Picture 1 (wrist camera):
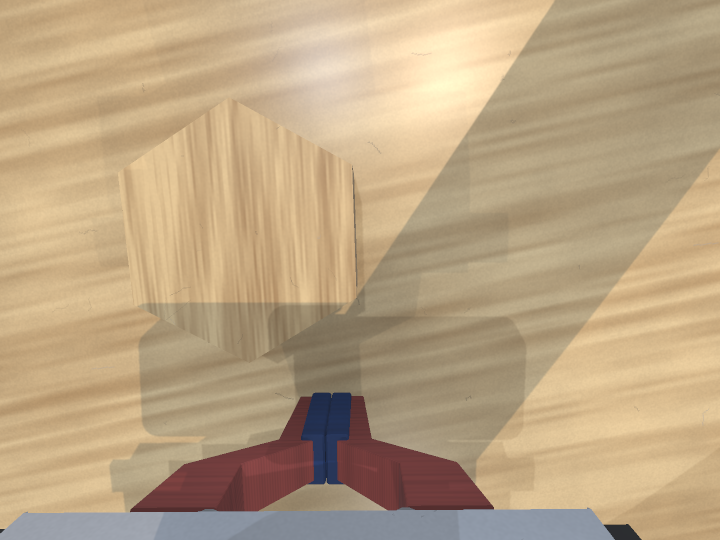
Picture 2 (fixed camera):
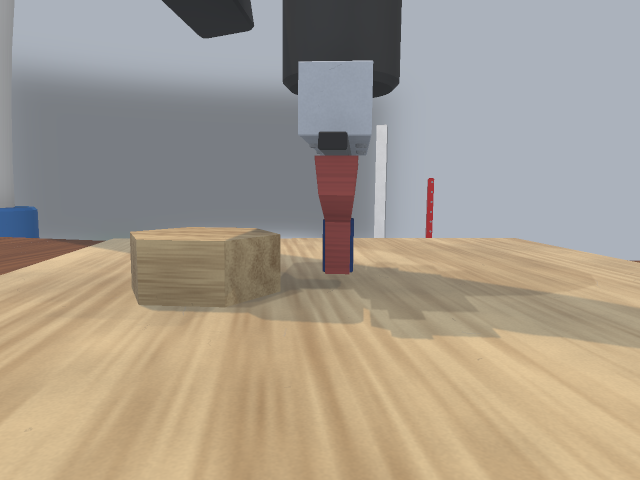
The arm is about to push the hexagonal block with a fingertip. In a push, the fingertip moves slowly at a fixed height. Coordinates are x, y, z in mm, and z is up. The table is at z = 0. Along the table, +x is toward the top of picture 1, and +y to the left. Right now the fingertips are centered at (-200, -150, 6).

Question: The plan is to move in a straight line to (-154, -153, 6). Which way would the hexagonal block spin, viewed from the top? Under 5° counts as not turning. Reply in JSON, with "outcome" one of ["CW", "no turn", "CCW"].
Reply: {"outcome": "CCW"}

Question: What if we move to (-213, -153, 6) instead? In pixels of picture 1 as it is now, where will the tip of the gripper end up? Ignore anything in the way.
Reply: (341, 449)
